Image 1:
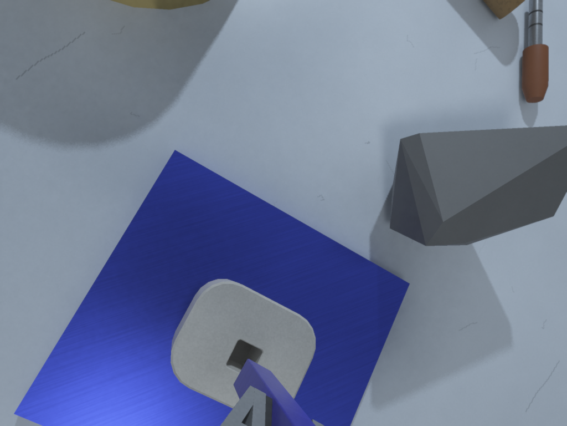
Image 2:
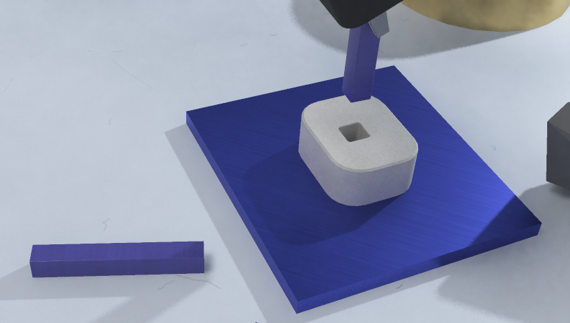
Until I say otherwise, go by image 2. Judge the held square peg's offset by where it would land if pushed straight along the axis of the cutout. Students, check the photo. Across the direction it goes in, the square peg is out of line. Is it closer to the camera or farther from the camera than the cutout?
Closer

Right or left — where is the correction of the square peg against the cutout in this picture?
Right

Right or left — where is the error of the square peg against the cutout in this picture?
Left

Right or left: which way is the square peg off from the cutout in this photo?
It's off to the left.
